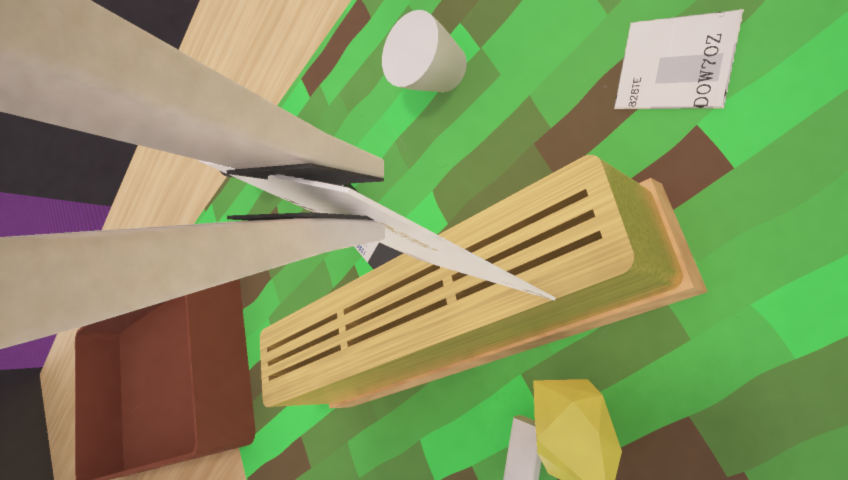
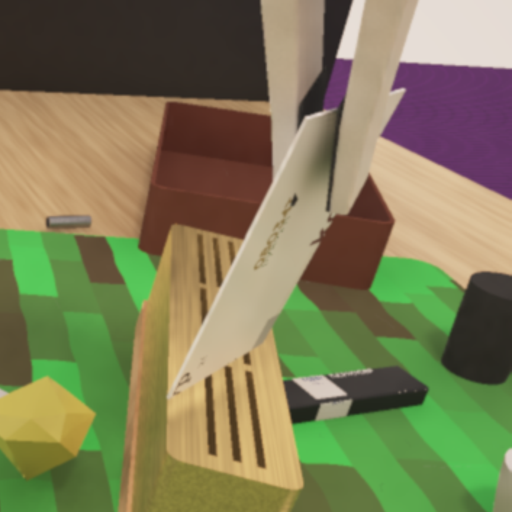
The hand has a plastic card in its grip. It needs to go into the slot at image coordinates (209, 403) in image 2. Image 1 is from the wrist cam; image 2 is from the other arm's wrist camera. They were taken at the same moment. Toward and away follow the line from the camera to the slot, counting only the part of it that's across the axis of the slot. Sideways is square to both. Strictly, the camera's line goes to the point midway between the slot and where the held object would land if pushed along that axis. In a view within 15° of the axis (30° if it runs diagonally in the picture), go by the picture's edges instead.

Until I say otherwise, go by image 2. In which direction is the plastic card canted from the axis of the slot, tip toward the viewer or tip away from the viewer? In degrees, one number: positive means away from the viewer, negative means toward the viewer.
+7

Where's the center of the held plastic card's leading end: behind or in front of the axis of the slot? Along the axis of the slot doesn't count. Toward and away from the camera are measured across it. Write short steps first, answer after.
Image 2: tip at [217, 369], slot at [209, 403]
Image 1: tip at [480, 277], slot at [521, 268]
Let g be the gap along the axis, d the offset away from image 2's camera, and s the offset to the right in image 2
s ≈ -1.6 mm
In image 2 it looks 10.8 mm out along the axis: 0.88 g + 0.48 d = 10.8
In image 1 it looks 12.0 mm out along the axis: 0.56 g + 0.77 d + 0.3 s = 12.0
Solving: g = 5.7 mm, d = 12.1 mm
=> behind

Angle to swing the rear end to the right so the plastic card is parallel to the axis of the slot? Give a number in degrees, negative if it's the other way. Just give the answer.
-6

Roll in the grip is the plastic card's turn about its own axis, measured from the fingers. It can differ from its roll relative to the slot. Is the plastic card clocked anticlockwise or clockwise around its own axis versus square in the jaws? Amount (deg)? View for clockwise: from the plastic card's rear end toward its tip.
clockwise, 12 degrees

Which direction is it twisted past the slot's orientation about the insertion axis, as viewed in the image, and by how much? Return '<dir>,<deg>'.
clockwise,33

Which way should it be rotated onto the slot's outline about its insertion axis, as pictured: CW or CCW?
CCW
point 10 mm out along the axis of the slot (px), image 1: [503, 264]
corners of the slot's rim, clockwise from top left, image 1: [455, 293], [599, 230], [602, 238], [456, 300]
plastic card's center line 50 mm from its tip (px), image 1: [378, 228]
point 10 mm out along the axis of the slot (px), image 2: [220, 375]
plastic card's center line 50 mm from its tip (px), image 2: [291, 229]
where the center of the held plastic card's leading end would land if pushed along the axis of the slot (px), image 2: [211, 385]
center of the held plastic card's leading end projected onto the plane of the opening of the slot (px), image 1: [491, 279]
